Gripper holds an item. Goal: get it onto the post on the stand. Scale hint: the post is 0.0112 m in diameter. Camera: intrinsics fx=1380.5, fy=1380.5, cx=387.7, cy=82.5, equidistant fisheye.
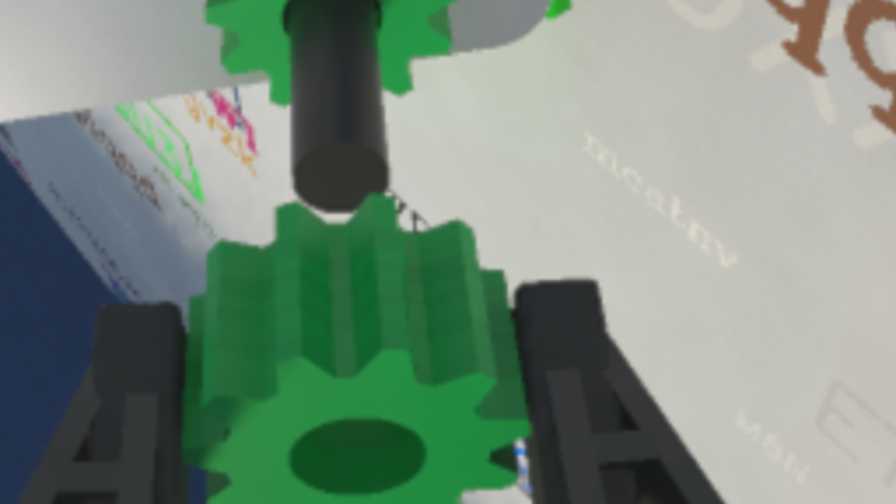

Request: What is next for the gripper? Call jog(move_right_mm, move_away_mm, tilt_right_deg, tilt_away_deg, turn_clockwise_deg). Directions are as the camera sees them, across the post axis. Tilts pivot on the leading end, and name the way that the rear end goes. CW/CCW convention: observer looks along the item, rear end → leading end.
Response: jog(0.0, -0.2, 0, 0, 0)
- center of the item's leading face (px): (348, 306)
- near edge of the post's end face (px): (339, 142)
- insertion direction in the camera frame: [-0.06, -0.64, 0.76]
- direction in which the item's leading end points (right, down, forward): [-0.06, -0.64, 0.76]
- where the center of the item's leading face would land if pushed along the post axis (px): (341, 180)
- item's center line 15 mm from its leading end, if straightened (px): (355, 423)
